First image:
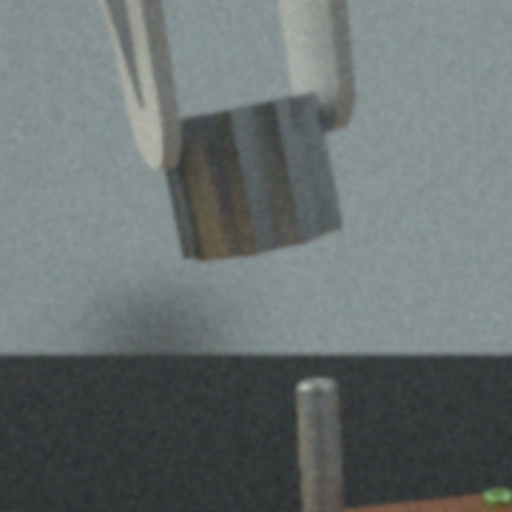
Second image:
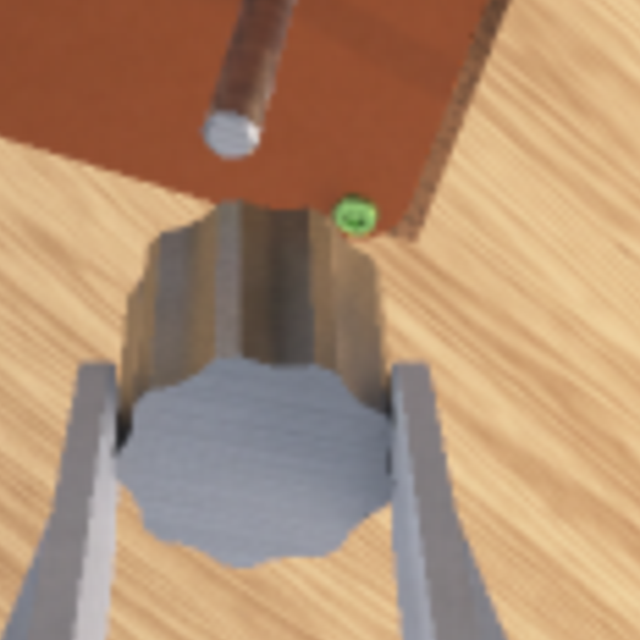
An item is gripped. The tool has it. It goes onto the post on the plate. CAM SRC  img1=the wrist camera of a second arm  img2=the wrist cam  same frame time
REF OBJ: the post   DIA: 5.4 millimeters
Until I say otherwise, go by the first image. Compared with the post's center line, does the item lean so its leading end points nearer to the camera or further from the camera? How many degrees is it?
5° further
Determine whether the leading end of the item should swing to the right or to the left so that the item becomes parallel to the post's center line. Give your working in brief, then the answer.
Leading end at (264, 241)
10 mm back along its center line: (249, 167)
If it were straight, that would be at (260, 165)
The difference has a component of 11.2 px to the left
At about 7.54 px/mm, that's 11.2 / 7.54 = 1.5 mm
Its tail end leans asin(1.5 / 10) = 9° that way, so its leading end points to the right
Answer: left
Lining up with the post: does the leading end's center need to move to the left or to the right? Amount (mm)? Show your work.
Leading end at (264, 241), post at (316, 381)
Gap along the axis ≈ 19.0 mm
Pushed straight on, it lands at (272, 385)
Its miss has a component of 44.8 px to the left
Scale that way ≈ 7.56 px/mm
Offset = 44.8 / 7.56 = 5.9 mm
Answer: 5.9 mm right
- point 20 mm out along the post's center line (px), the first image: (308, 231)
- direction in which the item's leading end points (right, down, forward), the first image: [0.20, 0.98, 0.04]
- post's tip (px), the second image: (229, 139)
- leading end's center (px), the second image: (256, 299)
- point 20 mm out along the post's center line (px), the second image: (186, 288)
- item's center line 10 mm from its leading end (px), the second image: (256, 386)
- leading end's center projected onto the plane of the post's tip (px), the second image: (290, 156)
